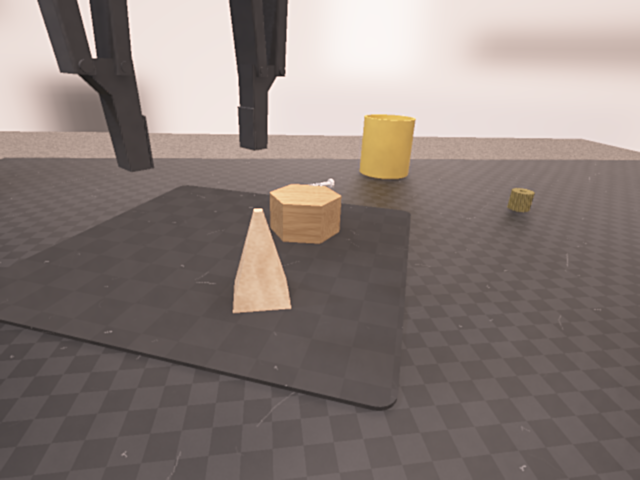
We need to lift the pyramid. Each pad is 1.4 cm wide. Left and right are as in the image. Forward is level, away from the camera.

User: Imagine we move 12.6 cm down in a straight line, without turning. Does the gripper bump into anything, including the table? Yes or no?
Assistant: Yes
